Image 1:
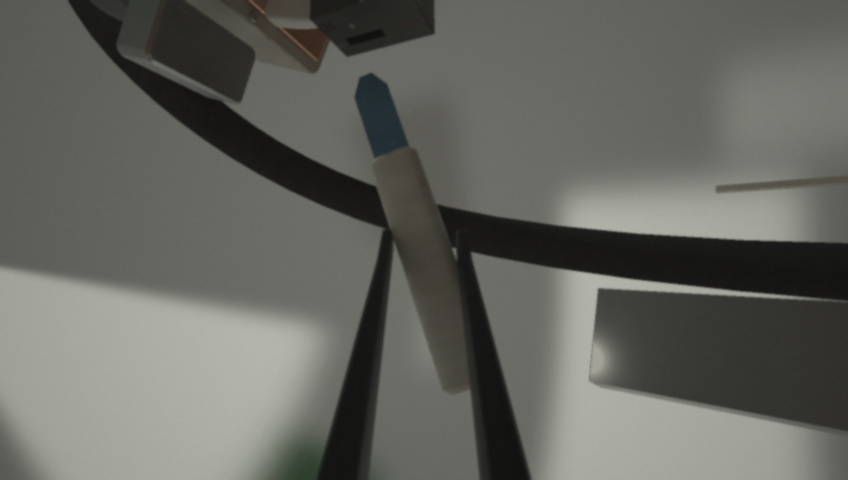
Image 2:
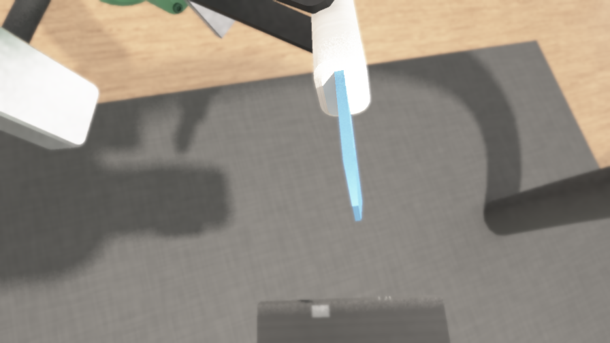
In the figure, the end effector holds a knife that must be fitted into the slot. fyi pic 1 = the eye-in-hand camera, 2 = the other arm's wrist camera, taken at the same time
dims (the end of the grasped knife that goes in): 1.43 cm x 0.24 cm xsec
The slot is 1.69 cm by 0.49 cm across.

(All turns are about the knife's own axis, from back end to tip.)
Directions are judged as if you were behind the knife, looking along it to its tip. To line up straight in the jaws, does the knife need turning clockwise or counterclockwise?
Clockwise
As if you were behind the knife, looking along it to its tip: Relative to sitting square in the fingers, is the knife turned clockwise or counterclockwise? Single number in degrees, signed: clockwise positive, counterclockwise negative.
-11
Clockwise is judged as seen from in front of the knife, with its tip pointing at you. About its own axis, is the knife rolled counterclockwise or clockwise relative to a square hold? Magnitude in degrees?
Clockwise, 11 degrees
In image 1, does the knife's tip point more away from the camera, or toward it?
Away
